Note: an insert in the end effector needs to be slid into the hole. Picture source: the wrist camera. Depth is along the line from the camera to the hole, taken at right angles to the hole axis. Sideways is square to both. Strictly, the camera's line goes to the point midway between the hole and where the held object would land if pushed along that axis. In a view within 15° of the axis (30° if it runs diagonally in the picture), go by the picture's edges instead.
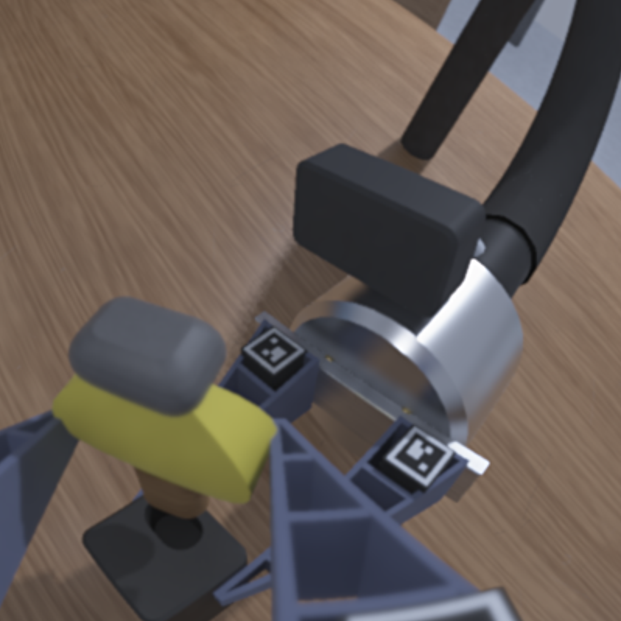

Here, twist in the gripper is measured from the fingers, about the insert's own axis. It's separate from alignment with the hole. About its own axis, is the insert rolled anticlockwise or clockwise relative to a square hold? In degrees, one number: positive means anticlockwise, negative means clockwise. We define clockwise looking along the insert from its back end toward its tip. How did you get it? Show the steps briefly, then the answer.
Across its tip, its midline runs from [147, 484] to [206, 507]
Square in the fingers, that would run from [144, 492] to [208, 498]
So it's rolled about 19° clockwise
So: -19

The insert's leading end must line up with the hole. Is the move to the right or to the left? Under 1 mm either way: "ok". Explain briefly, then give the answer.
Tip at [176, 495], hole at [173, 522]
Gap along the axis ≈ 15.2 mm
Pushed straight in, it lands at [183, 515]
Its miss has a component of 12.4 px to the right
Scale that way ≈ 3.61 px/mm
Offset = 12.4 / 3.61 = 3.4 mm
So: left

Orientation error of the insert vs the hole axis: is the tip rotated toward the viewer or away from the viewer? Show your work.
Tip at [176, 495]
50 mm back along its center line: [150, 375]
If it were straight, that would be at [139, 386]
The difference has a component of 7.8 px away from the viewer
At about 4.57 px/mm, that's 7.8 / 4.57 = 1.7 mm
Its back end leans asin(1.7 / 50) = 2° that way, so its tip points toward the viewer
So: toward

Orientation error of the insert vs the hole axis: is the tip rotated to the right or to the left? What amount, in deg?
3° left

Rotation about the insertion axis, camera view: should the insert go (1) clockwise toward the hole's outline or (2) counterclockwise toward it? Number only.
1

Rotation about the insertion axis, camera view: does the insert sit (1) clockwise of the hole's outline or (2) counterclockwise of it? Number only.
2
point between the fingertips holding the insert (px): [170, 431]
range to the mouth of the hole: 14.2 cm
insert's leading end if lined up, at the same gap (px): [164, 503]
